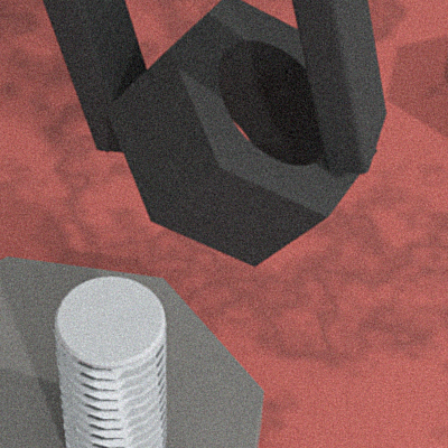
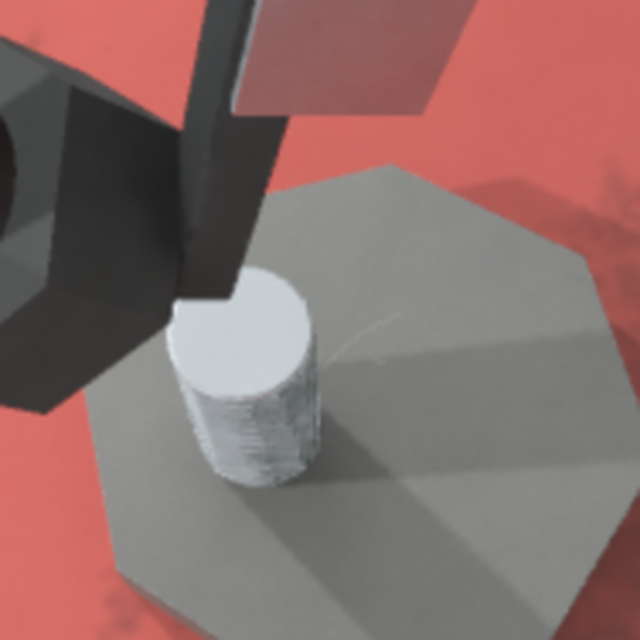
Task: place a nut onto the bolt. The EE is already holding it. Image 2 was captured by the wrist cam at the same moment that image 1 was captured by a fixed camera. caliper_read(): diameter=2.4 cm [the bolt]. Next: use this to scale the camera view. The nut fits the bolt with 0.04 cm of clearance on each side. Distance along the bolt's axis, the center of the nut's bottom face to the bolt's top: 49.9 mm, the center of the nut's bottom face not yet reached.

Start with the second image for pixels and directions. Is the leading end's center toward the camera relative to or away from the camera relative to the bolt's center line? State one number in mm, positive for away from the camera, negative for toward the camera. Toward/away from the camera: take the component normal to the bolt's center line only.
-2.0

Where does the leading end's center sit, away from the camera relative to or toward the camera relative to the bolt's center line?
Toward

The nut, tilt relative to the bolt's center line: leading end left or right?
Right

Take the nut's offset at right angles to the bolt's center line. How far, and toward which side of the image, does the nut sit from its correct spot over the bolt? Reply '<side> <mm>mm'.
left 19.2mm

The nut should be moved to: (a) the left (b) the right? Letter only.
b
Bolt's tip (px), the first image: (109, 318)
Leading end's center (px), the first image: (207, 157)
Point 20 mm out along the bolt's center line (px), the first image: (106, 259)
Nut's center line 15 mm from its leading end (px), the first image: (257, 117)
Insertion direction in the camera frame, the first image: [0.07, 0.67, 0.74]
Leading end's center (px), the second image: (68, 241)
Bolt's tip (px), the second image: (239, 330)
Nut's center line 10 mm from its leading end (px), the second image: (9, 222)
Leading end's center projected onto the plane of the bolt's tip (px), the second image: (126, 377)
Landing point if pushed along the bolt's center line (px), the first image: (202, 318)
